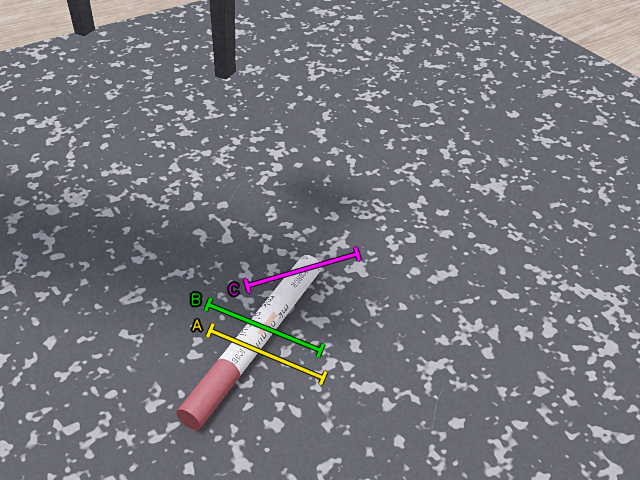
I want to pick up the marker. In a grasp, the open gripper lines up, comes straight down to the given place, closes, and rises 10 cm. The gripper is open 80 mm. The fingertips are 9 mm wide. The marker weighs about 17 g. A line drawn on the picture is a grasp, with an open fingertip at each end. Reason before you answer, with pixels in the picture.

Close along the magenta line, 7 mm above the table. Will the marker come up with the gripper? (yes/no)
Open fingertips: [247, 285] and [357, 253]
Way in: clear.
The fingers overlap it by 9 mm from their tips.
They meet a corner or a slope.
That's too steep for friction to hold.
Answer: no
